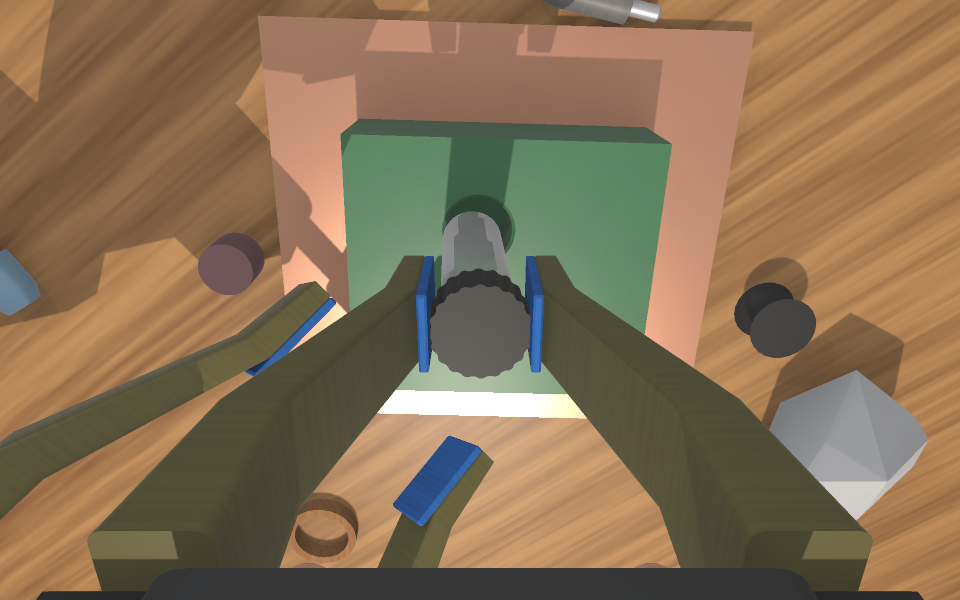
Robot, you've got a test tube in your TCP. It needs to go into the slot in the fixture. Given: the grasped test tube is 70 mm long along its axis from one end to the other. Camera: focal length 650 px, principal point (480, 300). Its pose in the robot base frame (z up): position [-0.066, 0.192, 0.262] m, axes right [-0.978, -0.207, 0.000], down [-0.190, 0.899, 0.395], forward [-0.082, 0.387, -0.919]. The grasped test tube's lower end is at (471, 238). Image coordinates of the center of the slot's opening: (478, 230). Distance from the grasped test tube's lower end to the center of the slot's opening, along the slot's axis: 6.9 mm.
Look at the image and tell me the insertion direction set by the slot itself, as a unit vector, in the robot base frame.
[0.00, 0.00, -1.00]

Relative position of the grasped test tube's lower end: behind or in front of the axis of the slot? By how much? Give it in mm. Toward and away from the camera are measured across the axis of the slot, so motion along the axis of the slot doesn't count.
behind, 0.7 mm

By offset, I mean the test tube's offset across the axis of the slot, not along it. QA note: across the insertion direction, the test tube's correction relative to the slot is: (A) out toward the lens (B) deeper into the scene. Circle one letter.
A

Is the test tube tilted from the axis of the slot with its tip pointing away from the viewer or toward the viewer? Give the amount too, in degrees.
0°

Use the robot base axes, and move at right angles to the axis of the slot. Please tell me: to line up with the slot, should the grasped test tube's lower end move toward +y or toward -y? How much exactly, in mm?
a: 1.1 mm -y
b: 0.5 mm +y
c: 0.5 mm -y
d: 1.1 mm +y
a

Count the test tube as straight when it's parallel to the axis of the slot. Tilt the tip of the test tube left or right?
Right

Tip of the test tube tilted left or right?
Left

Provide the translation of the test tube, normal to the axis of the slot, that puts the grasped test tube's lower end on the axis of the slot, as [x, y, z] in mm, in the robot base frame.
[-2.0, -1.1, 0.0]
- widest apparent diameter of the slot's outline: 67 px
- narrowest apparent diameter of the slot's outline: 64 px
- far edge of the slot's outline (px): (478, 262)
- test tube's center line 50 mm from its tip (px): (477, 299)
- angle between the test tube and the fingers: 2°
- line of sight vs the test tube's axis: 18°
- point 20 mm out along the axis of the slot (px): (478, 250)
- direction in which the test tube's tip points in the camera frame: [-0.04, -0.39, 0.92]
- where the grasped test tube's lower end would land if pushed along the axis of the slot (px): (472, 232)
